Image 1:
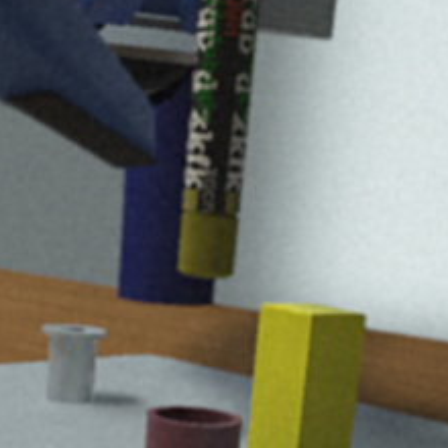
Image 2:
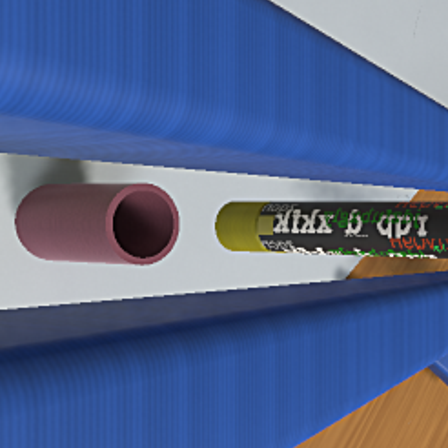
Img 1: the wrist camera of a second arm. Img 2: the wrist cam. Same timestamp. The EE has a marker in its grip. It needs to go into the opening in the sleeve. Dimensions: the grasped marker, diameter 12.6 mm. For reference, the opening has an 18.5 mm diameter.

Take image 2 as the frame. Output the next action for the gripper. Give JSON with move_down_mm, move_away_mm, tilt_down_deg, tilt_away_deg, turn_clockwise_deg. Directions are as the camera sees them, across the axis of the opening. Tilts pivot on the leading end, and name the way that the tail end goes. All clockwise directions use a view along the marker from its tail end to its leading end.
{"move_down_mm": 0.0, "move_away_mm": 1.3, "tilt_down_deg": 0, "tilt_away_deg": 0, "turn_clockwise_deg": 0}
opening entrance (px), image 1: [194, 415]
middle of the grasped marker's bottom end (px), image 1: [205, 275]
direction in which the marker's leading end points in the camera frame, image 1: [-0.08, 0.97, 0.25]
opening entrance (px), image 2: [144, 224]
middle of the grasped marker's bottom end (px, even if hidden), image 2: [232, 226]
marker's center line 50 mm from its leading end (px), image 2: [402, 229]
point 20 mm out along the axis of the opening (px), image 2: [200, 225]
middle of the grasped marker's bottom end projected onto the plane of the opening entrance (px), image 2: [140, 224]
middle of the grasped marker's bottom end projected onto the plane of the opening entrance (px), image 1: [193, 414]
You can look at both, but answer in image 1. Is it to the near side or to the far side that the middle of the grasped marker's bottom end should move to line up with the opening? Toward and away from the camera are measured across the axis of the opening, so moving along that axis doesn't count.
near side
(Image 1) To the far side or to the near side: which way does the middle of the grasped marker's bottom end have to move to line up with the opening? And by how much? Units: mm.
near side, 1.3 mm
